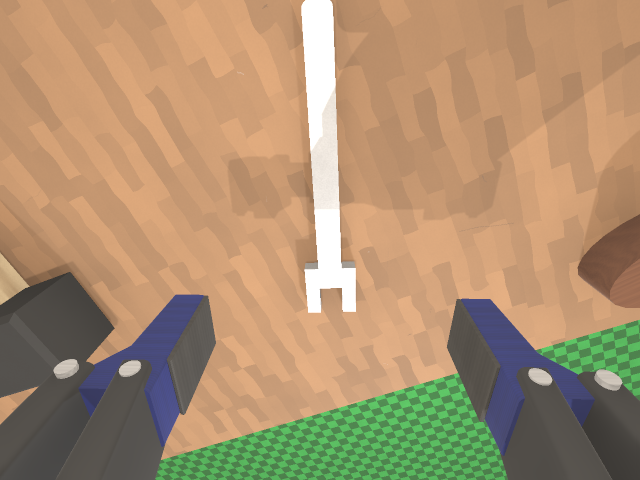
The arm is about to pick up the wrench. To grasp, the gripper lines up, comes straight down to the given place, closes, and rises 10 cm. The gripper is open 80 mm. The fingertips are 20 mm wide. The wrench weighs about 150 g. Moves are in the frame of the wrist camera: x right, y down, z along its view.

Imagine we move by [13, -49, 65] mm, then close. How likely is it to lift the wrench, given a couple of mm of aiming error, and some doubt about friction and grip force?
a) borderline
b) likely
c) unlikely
a

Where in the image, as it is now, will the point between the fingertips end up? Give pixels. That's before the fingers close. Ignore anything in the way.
[352, 199]

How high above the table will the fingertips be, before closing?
7 mm

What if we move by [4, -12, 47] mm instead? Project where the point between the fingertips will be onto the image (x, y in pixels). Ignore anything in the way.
[335, 272]

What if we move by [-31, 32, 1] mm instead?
[239, 415]

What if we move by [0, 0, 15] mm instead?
[329, 312]

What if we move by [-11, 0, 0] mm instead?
[297, 321]

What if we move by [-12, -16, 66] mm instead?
[304, 261]

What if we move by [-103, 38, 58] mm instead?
[125, 369]

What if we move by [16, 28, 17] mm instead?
[369, 384]

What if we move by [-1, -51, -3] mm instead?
[327, 166]
